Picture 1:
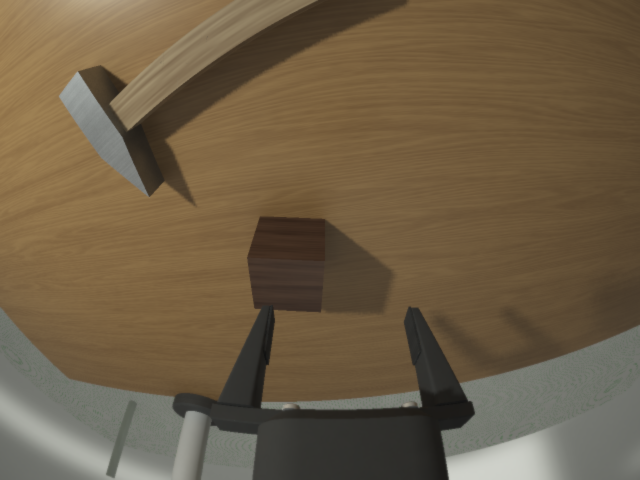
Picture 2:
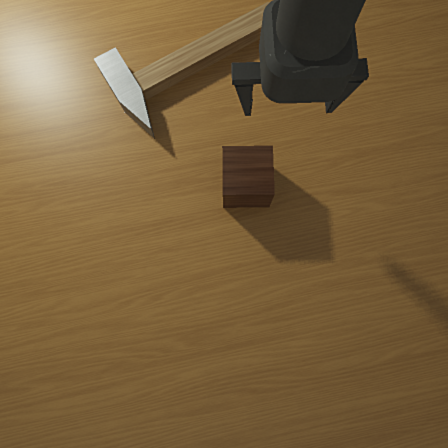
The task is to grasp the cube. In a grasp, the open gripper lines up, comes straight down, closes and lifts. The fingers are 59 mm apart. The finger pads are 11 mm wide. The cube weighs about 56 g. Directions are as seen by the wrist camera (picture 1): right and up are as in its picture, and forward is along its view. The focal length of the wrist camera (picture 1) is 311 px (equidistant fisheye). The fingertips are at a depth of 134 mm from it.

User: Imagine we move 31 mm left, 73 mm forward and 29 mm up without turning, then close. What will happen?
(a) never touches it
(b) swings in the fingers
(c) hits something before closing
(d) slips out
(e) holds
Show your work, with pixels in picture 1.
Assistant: Open fingertips: (244, 243) and (331, 245)
Their height above the table: 18 mm
Way in: clear.
The fingers overlap it by 27 mm from their tips.
Width at the pads: 45 mm
Once gripped, the pads press on it head-on.
Weight: about 56 g
Center of mass: (289, 263), 13 mm horizontally from the middle of where it's gripped
The pads can hold that.
Answer: e

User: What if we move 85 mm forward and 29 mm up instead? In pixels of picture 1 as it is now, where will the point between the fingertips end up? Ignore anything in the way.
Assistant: (333, 245)

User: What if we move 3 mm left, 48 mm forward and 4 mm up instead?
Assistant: (330, 289)

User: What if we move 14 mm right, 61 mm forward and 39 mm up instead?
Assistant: (357, 230)

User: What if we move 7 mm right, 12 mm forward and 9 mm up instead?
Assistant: (353, 290)

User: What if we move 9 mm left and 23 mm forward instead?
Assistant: (320, 304)

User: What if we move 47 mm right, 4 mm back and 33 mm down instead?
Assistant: (439, 378)

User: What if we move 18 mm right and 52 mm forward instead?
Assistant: (365, 293)

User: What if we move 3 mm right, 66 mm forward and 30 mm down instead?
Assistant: (338, 334)
